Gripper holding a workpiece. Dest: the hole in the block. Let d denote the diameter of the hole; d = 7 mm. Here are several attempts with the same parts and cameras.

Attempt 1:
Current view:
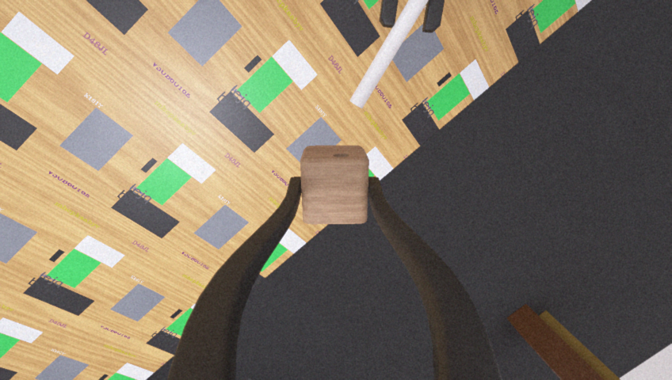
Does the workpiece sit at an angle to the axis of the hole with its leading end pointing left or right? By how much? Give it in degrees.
Left, 30.8°
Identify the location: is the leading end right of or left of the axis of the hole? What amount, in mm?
Right, 6 mm
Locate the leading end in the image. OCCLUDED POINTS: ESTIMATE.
(355,104)
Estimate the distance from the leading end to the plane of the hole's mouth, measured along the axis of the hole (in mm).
22 mm

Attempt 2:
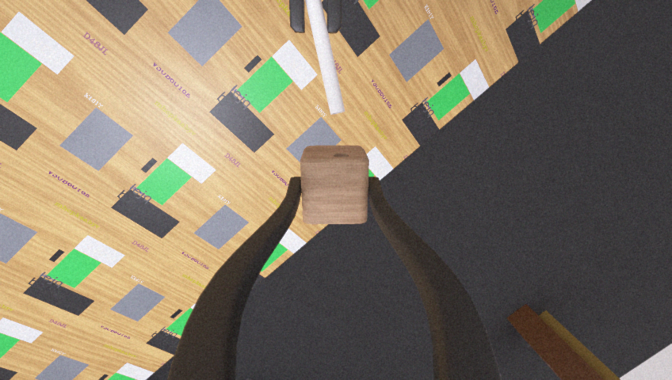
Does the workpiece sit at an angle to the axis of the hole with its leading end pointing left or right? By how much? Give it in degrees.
Right, 12.7°
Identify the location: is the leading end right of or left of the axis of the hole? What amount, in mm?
Left, 2 mm
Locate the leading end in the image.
(337,112)
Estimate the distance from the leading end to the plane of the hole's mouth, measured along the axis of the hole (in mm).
19 mm

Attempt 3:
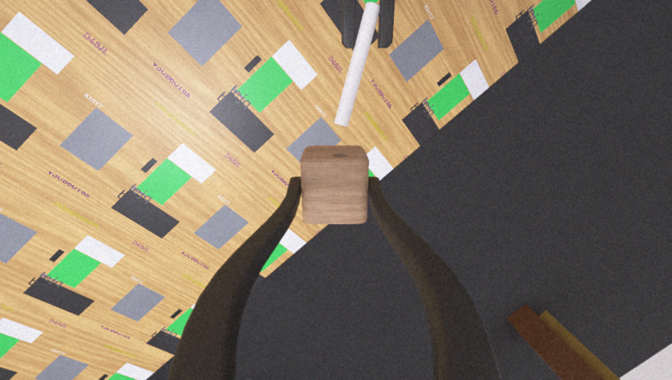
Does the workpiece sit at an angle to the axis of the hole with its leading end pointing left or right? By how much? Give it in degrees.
Left, 15.3°
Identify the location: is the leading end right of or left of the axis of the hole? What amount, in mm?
0 mm
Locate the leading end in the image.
(340,125)
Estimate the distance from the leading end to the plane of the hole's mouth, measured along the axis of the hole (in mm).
13 mm

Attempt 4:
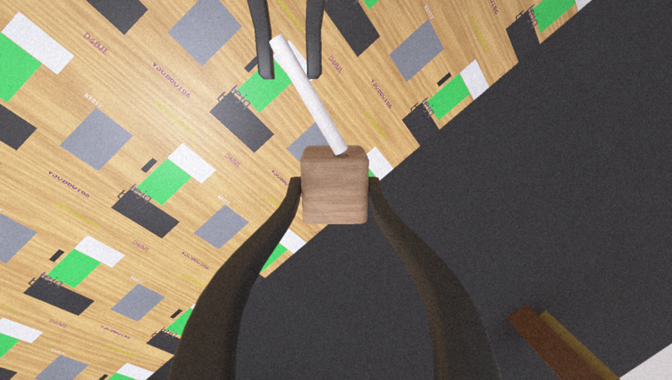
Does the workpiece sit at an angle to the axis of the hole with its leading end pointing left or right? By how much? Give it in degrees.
Right, 29.8°
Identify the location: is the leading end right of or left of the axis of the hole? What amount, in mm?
0 mm
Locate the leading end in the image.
(341,151)
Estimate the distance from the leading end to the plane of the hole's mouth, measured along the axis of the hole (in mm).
3 mm
